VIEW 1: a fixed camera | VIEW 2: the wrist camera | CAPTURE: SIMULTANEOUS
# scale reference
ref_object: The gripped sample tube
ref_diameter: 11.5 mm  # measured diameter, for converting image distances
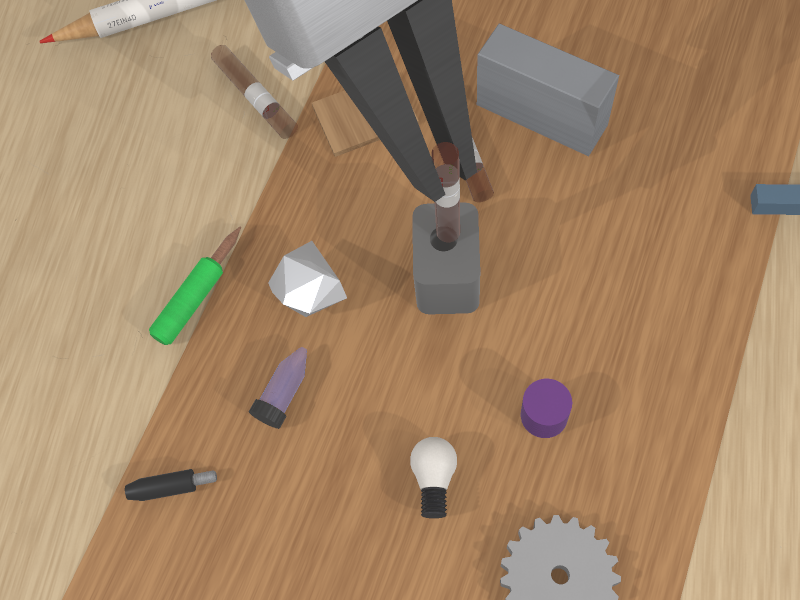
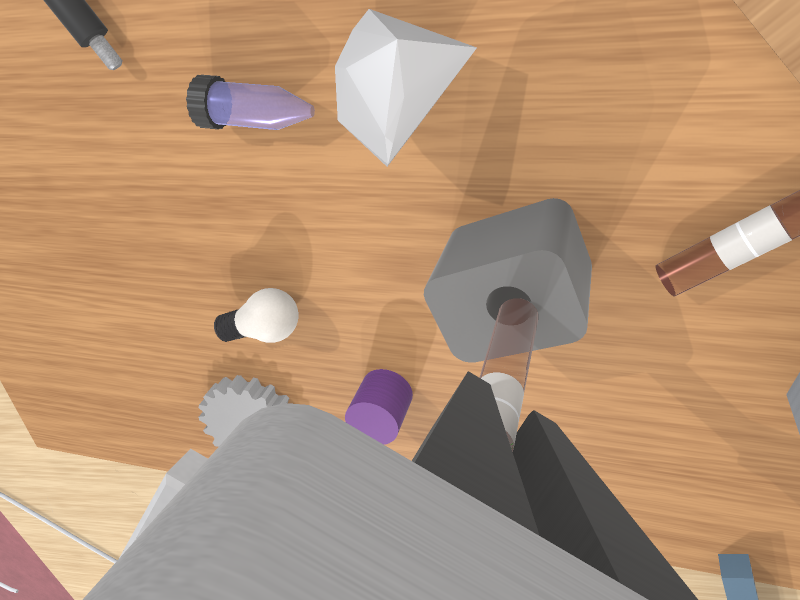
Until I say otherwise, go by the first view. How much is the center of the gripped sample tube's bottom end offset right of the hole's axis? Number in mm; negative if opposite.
2
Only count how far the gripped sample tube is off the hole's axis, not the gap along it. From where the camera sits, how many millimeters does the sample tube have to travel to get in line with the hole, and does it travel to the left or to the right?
2 mm, to the left
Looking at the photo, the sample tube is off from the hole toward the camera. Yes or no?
No
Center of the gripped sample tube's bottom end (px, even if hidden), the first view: (448, 232)
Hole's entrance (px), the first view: (443, 238)
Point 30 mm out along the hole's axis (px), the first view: (442, 208)
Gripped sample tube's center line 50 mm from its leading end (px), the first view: (446, 178)
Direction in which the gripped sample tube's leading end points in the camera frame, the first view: [0.06, 0.40, 0.91]
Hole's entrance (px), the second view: (509, 306)
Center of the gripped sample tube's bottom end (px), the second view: (518, 313)
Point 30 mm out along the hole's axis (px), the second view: (492, 369)
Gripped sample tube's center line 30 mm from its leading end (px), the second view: (503, 378)
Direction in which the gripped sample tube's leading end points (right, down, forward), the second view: [0.29, -0.53, 0.80]
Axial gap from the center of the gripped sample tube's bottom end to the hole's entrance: 1 mm
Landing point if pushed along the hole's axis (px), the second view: (519, 310)
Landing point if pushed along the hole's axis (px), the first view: (448, 234)
